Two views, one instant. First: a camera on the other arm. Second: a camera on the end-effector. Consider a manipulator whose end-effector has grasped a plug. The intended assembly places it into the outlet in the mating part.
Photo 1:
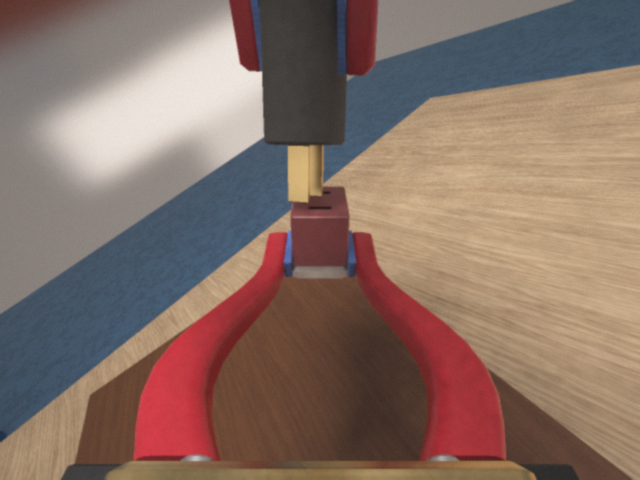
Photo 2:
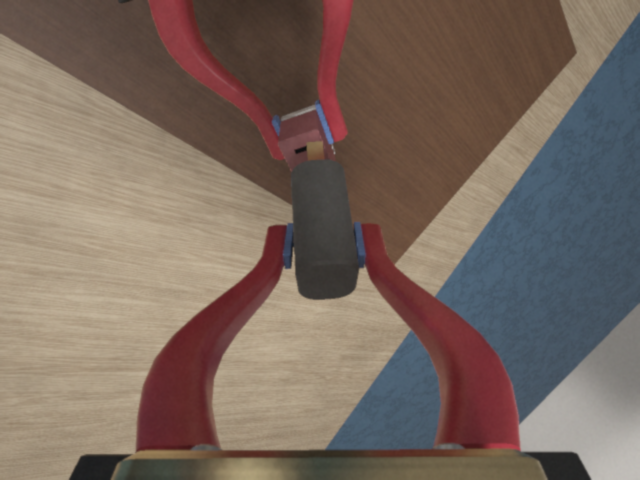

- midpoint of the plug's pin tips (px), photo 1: (306, 199)
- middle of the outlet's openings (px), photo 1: (319, 199)
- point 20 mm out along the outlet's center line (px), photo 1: (319, 137)
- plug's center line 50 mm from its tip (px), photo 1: (306, 18)
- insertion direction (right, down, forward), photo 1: [0.00, 0.87, 0.49]
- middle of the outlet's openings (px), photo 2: (308, 161)
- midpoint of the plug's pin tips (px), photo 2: (314, 154)
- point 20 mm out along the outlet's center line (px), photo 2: (308, 191)
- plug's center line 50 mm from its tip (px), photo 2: (325, 261)
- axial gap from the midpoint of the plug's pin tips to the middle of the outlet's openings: 1.7 mm
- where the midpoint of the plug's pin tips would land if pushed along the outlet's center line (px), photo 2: (314, 152)
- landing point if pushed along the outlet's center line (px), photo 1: (306, 204)
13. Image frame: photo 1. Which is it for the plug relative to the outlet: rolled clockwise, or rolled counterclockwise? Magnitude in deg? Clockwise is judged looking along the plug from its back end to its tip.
clockwise, 18°
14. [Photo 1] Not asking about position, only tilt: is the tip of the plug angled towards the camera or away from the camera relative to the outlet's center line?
towards
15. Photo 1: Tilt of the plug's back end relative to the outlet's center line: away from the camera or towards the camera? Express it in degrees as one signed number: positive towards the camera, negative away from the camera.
-13
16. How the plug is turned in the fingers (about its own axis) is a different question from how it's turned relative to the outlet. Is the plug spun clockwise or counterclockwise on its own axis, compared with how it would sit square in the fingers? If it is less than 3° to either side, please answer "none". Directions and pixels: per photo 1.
none
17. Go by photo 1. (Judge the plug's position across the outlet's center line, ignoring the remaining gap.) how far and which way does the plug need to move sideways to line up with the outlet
4.3 mm right
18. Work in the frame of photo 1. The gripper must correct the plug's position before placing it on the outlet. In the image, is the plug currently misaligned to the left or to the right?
To the left
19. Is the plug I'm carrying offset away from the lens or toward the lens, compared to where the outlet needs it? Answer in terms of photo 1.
It's offset toward the lens.
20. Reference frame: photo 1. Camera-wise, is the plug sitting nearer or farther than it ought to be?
nearer
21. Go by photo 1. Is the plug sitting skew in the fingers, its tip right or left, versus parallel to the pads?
right
